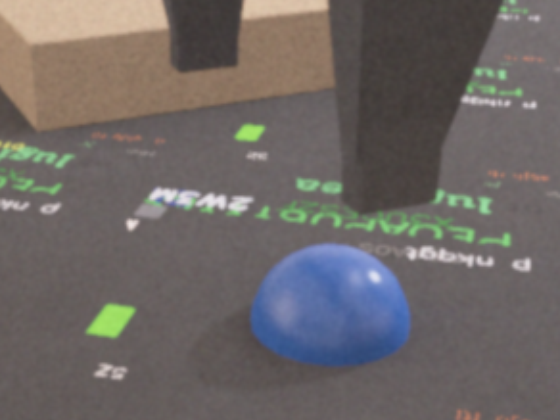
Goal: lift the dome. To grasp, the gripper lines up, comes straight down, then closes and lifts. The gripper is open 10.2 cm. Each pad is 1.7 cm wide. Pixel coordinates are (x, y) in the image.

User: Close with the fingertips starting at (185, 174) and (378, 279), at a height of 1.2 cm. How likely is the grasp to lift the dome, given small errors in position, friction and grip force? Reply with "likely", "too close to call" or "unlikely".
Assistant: unlikely
